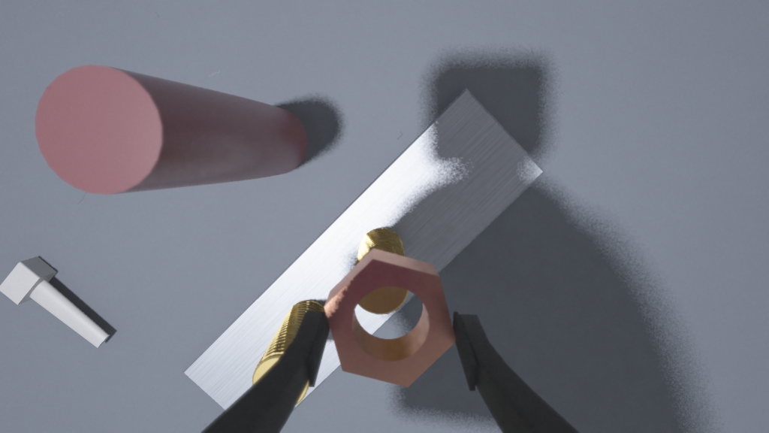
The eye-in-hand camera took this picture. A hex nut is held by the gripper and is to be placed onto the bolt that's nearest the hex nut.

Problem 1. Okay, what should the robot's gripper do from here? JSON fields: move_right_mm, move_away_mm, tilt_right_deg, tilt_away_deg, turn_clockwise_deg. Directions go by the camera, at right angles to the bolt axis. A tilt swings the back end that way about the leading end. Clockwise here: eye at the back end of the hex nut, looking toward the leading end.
{"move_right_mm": -2.9, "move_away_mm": -2.6, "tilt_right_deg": -1, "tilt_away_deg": 2, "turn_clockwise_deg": 0}
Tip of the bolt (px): [380, 286]
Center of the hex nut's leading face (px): [388, 305]
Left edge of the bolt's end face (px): [352, 286]
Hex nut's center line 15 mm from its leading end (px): [390, 321]
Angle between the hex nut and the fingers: 6.1°
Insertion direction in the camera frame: [0.01, -0.14, 0.99]
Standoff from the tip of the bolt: 11.4 mm
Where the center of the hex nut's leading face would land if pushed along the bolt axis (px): [388, 294]
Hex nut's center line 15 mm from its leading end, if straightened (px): [389, 323]
